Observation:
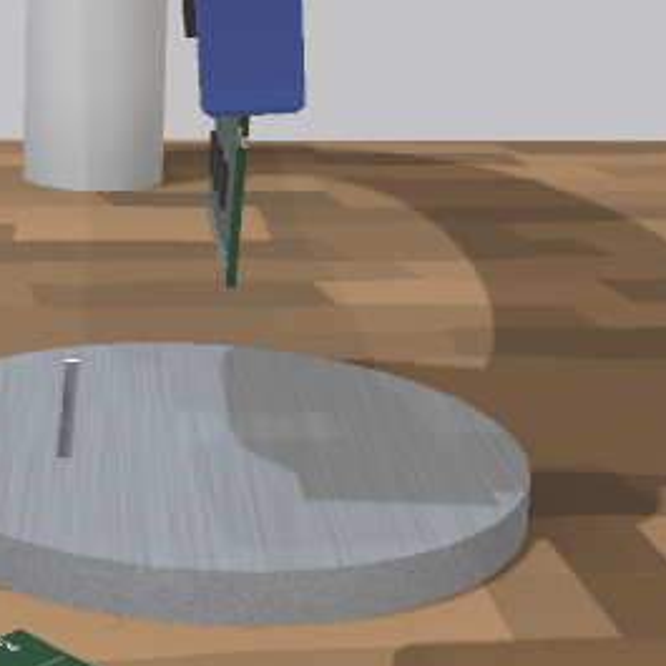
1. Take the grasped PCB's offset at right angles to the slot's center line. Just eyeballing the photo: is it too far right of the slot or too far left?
It's too far right.
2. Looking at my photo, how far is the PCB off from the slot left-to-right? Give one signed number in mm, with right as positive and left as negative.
+26 mm
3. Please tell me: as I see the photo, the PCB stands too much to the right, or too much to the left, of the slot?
Too much to the right
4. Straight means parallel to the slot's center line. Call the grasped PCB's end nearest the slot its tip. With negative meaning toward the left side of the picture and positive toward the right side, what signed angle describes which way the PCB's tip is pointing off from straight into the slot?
-3°
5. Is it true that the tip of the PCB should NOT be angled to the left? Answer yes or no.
yes
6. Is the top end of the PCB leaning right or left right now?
Right
